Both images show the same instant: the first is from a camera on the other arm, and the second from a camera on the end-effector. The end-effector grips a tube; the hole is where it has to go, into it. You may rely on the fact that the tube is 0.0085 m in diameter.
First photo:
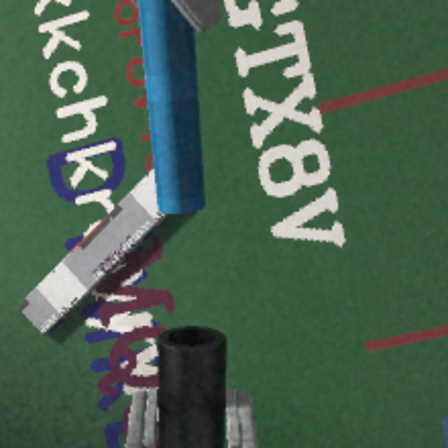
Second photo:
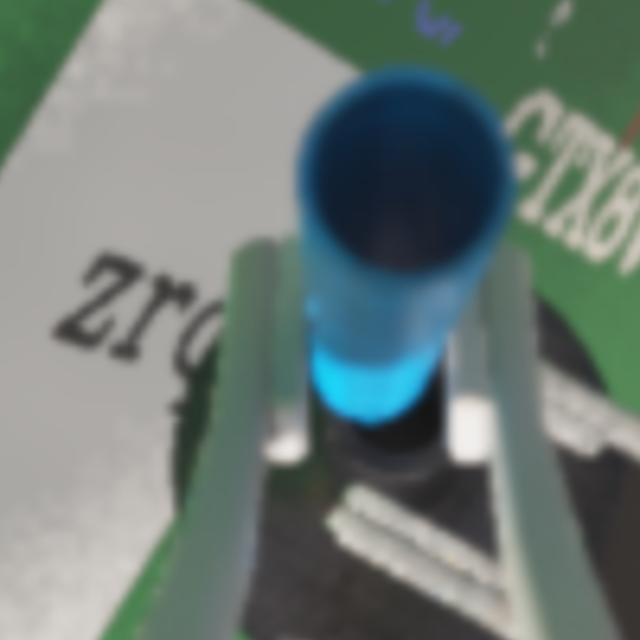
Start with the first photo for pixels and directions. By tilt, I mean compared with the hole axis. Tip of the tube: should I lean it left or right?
Left.

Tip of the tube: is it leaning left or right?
Right.

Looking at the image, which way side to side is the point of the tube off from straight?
Right

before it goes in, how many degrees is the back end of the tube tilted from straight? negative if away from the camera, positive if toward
+4°

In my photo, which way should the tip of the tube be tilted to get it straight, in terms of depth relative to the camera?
Toward the camera

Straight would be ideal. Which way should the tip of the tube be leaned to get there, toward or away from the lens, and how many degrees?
Toward the lens, 4°

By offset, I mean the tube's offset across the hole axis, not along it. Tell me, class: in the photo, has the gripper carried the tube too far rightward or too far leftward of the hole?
It has carried it too far leftward.

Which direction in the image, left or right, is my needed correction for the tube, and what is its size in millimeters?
Right, 2 mm

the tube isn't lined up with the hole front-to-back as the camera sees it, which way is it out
back, away from the camera

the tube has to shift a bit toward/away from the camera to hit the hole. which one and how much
toward, 2 mm

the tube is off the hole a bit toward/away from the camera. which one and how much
away, 2 mm
